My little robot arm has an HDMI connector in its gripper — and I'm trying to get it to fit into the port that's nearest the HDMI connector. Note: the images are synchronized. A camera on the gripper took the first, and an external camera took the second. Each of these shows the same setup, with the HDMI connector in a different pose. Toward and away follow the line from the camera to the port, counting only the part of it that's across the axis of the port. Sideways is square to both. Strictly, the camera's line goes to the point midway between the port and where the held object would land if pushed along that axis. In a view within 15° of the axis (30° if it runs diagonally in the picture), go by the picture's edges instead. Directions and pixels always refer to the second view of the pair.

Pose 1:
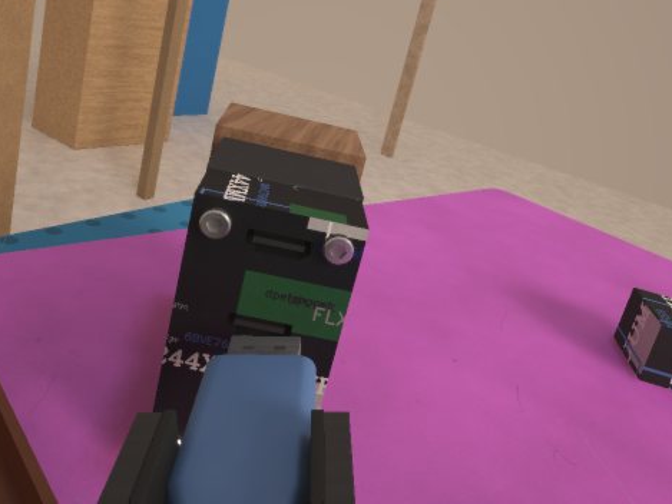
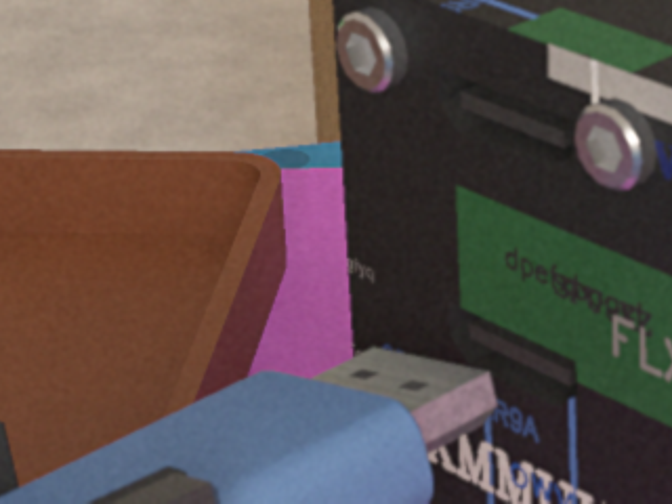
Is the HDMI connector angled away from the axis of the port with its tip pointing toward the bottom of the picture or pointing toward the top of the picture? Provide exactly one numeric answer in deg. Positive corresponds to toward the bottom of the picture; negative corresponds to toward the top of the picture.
0

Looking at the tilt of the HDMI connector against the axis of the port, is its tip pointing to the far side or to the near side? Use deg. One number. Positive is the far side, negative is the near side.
-3

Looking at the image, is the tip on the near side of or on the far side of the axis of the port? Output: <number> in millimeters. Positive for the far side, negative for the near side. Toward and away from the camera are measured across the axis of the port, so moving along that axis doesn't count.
-3

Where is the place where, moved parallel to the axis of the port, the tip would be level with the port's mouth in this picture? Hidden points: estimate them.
(527, 340)

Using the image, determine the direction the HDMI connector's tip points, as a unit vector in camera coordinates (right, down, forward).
[0.74, -0.30, 0.61]

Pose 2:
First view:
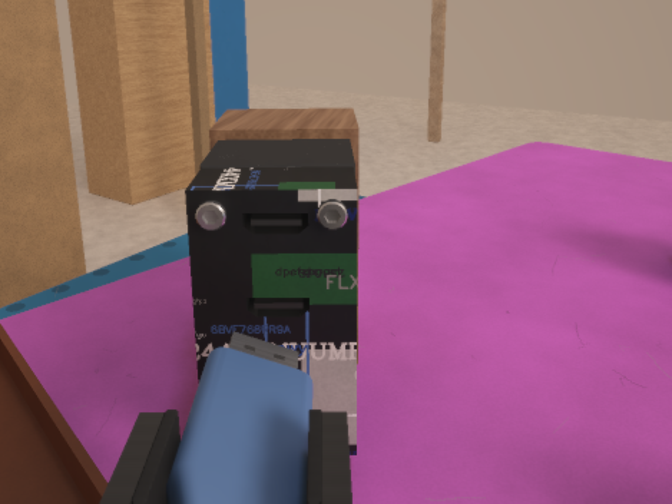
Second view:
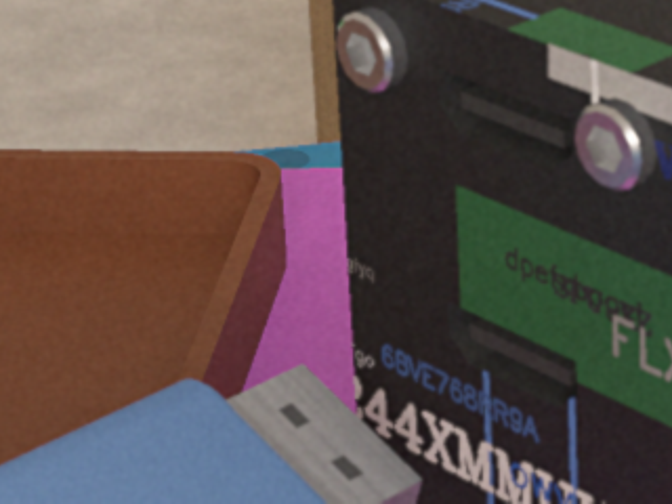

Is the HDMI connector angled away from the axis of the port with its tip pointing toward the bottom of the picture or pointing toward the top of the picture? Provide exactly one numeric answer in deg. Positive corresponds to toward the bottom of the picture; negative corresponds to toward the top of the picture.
0

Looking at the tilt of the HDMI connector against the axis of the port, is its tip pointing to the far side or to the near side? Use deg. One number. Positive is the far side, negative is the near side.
0

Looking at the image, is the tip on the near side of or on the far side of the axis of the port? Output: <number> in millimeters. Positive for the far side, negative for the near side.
3

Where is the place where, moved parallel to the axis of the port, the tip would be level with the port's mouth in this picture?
(492, 371)

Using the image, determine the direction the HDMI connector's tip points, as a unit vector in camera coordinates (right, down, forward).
[0.71, -0.28, 0.64]

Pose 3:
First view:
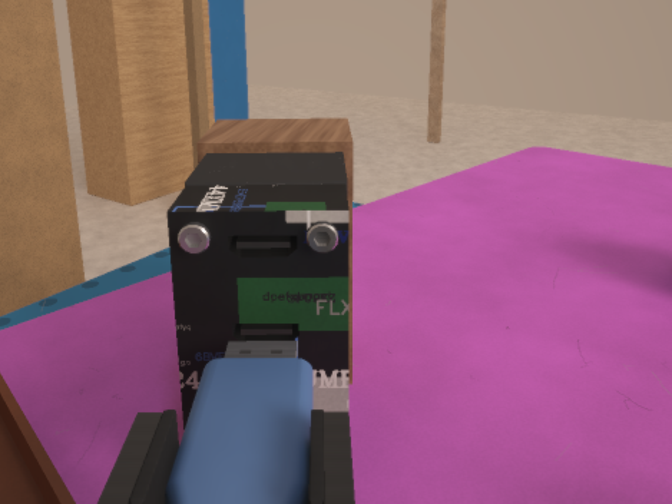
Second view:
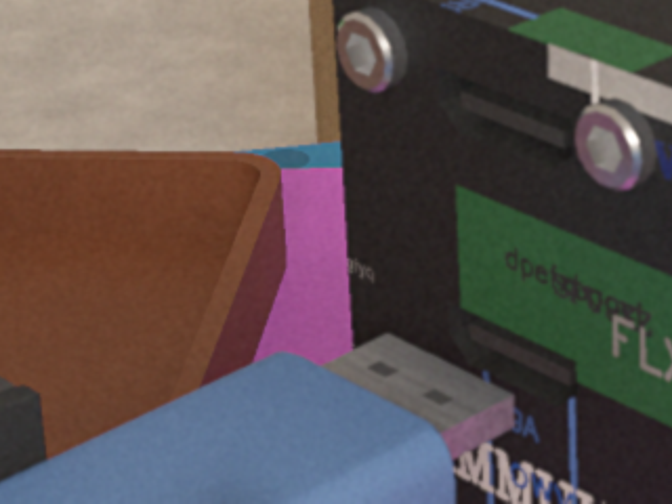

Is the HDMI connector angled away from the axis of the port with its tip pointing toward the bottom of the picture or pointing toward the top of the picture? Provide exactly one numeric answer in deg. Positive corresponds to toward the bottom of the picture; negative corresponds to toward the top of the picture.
0

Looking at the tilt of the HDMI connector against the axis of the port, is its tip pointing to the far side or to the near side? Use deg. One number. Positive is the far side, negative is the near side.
0

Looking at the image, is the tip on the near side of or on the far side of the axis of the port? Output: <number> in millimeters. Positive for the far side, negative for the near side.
0

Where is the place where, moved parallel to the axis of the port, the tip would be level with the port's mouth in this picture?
(511, 357)

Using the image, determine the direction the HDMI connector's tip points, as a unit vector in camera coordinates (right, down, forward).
[0.71, -0.28, 0.64]

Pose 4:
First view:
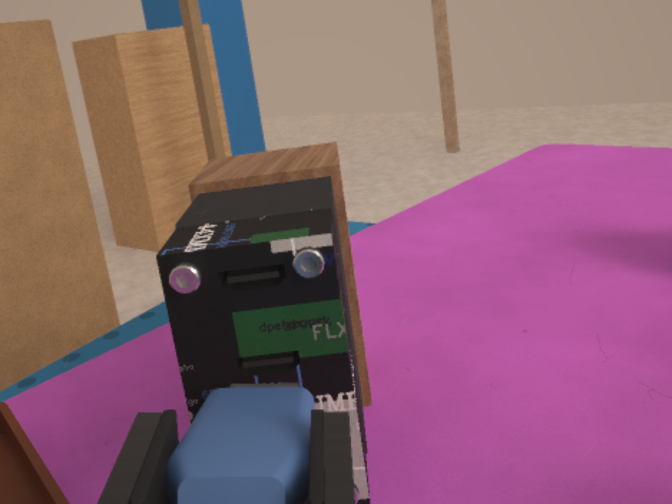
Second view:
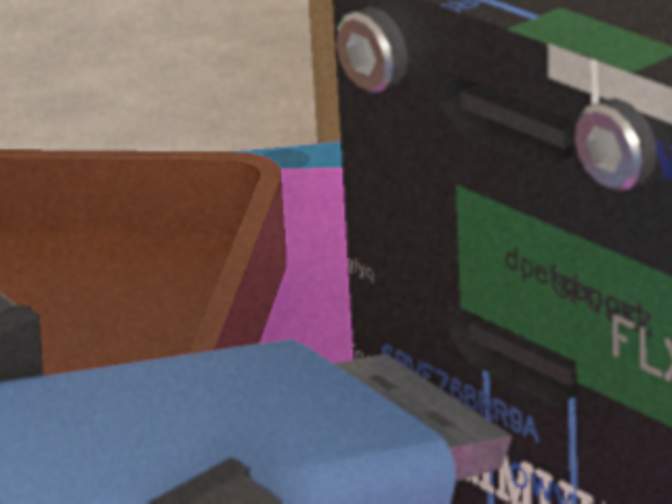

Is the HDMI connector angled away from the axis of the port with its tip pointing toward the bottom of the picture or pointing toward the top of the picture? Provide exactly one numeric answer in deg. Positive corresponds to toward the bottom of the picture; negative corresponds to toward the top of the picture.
11

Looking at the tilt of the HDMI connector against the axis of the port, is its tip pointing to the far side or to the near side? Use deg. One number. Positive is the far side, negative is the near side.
12

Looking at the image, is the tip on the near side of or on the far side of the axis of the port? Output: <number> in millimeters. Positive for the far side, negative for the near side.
2

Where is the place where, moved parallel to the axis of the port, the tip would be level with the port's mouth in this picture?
(511, 384)

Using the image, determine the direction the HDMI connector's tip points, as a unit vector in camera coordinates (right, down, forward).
[0.67, -0.02, 0.75]

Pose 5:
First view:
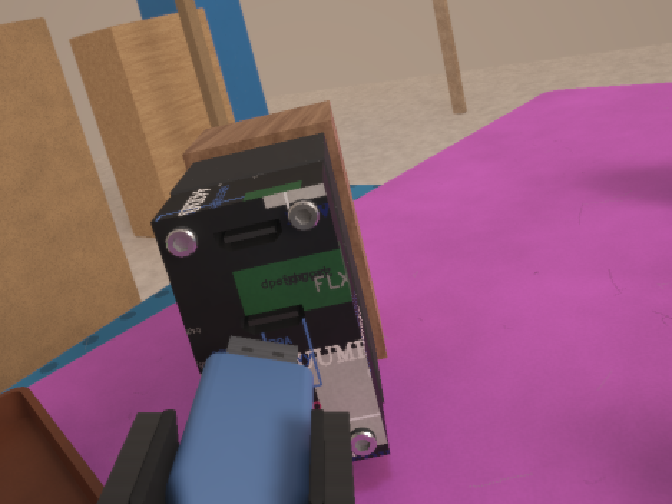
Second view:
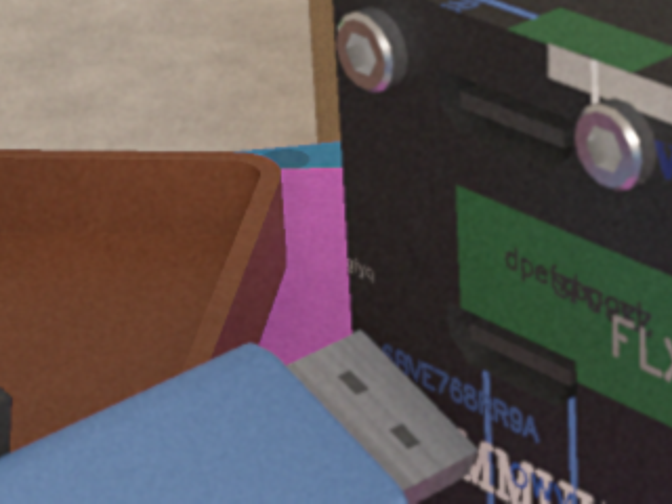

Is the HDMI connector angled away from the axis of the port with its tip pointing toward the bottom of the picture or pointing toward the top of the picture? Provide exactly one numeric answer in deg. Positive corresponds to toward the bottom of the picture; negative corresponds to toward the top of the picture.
0

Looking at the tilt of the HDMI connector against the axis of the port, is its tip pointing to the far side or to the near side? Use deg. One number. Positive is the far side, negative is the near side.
0

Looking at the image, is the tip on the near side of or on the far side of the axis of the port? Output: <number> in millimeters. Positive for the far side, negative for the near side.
2

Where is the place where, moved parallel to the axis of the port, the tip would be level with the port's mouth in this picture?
(496, 366)

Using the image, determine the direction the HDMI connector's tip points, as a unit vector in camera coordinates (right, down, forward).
[0.71, -0.28, 0.64]
